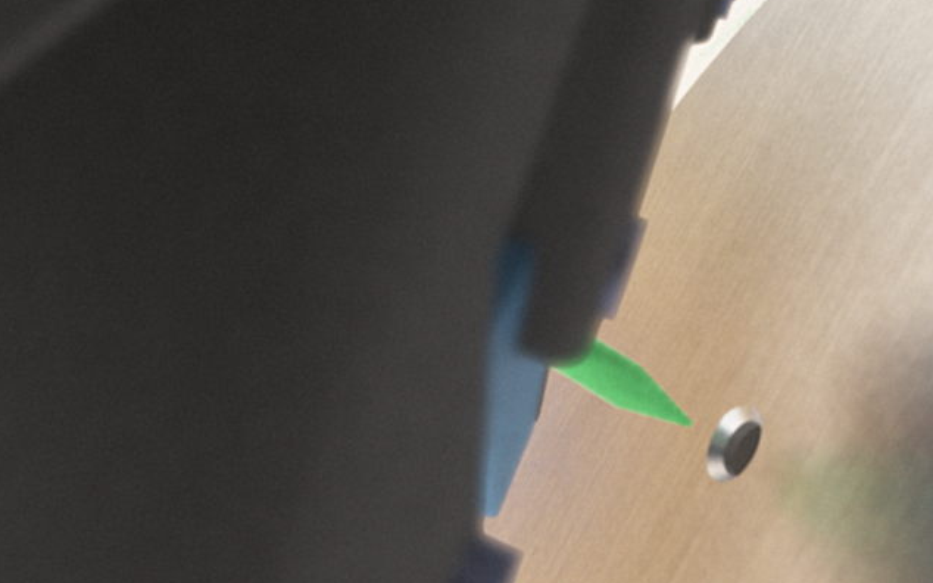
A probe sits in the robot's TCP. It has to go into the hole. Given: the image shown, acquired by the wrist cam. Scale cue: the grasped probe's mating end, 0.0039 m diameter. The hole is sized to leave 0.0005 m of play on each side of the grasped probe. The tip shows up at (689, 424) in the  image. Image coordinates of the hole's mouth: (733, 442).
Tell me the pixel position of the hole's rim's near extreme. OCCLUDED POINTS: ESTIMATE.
(748, 451)
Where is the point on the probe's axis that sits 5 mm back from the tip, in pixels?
(636, 391)
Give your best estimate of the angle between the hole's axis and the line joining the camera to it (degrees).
59.3°
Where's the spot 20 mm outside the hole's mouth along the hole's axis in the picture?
(520, 328)
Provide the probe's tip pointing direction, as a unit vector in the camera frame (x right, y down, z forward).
[0.85, 0.52, 0.00]
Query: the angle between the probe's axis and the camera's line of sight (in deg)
66.9°
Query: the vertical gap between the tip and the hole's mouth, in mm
4.3 mm
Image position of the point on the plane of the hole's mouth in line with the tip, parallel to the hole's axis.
(735, 448)
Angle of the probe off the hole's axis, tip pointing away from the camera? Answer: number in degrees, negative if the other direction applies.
-4.6
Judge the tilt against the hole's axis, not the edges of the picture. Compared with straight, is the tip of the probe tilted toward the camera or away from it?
The tip is tilted 4.6° toward the camera.
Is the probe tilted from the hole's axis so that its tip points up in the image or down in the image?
down
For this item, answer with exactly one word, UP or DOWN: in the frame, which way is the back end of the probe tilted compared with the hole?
UP
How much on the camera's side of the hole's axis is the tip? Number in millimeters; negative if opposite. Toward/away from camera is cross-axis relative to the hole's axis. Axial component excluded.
0.6
